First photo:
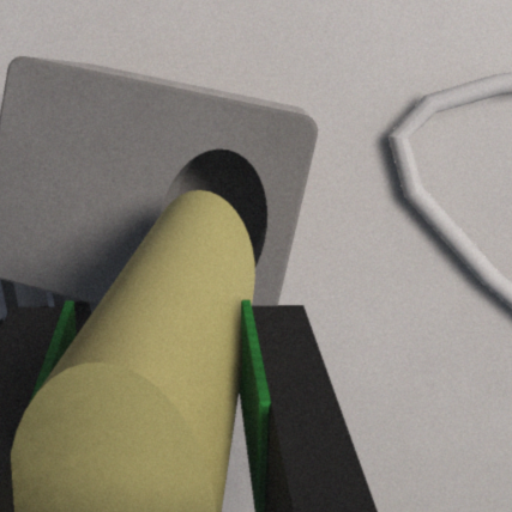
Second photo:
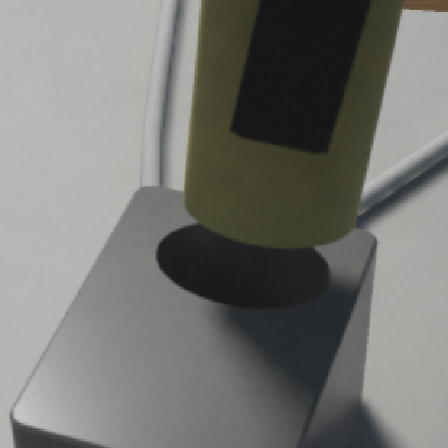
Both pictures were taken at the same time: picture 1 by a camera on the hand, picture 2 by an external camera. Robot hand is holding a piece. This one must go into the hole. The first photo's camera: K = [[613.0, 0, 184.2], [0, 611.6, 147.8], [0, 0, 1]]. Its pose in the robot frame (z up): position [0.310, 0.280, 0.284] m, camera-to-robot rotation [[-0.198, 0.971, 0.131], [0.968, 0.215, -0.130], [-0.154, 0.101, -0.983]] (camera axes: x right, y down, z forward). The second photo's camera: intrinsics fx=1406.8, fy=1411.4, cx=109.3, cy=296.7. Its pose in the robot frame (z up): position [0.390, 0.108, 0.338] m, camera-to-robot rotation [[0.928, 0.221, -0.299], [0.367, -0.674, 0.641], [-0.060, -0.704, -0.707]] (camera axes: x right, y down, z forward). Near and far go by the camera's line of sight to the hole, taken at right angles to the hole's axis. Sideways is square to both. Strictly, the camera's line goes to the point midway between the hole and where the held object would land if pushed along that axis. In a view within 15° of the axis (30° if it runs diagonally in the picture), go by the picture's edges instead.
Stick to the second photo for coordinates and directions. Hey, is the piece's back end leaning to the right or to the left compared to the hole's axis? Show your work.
Tip at (268, 207)
10 mm back along its center line: (276, 161)
If it were straight, that would be at (270, 160)
The difference has a component of 5.9 px to the right
At about 6.39 px/mm, that's 5.9 / 6.39 = 0.9 mm
Its back end leans asin(0.9 / 10) = 5° that way, so its tip points to the left
=> Right

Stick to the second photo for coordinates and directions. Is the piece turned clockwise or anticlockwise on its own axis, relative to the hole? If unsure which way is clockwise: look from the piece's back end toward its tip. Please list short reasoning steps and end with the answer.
Across its tip, its midline runs from (184, 195) to (354, 220)
Matched to the hole, that would run from (188, 184) to (352, 231)
So it's rolled about 11° anticlockwise
=> Anticlockwise

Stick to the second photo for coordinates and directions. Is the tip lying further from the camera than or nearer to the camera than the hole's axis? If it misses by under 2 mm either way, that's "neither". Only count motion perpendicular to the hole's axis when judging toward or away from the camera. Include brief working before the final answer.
The second photo: tip at (268, 207), hole at (242, 263)
The first photo: tip at (200, 272), hole at (211, 228)
Let g be the gap along the axis, d the offset away from the second photo's camera, and s the offset to the right in the second photo
s ≈ 4.2 mm
In the second photo it looks 9.1 mm out along the axis: 0.72 g + 0.69 d - 0.01 s = 9.1
In the first photo it looks 1.5 mm across the axis (right is positive): 0.87 d + 0.5 s = 1.5
Solving: g = 13.4 mm, d = -0.7 mm
=> neither

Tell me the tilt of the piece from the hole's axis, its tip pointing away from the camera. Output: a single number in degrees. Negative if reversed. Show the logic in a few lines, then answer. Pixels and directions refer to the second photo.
If it were straight, the piece would be seen about 48° from end-on
It's seen about 47° from end-on
Its back end leans 48 - 47 = 1° nearer to the camera, so its tip points further from the camera
=> 1
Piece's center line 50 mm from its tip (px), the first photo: (117, 494)
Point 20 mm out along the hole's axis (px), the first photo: (197, 258)
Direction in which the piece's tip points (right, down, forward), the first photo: [0.17, -0.19, 0.97]
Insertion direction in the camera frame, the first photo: [0.15, -0.10, 0.98]
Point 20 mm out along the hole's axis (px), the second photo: (243, 173)
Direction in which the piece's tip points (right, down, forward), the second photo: [-0.03, 0.68, 0.73]
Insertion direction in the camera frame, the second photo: [0.06, 0.70, 0.71]
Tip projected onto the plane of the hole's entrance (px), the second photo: (267, 266)
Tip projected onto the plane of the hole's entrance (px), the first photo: (209, 251)
